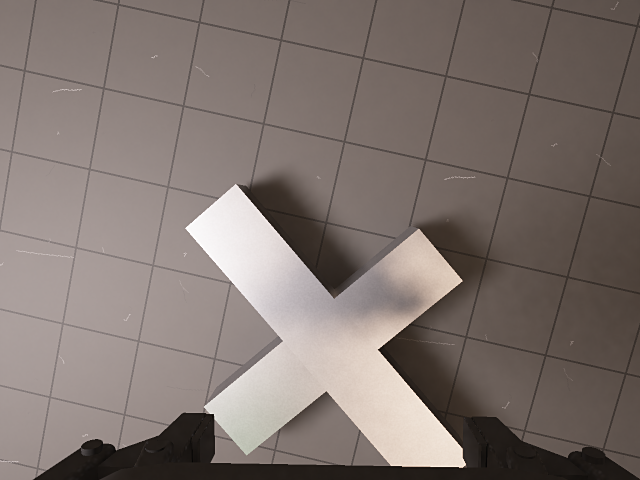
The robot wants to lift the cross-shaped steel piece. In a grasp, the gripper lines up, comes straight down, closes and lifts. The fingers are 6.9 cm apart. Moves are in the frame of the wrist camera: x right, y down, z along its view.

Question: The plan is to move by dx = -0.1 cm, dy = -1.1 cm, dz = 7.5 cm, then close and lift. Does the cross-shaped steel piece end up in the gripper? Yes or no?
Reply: Yes
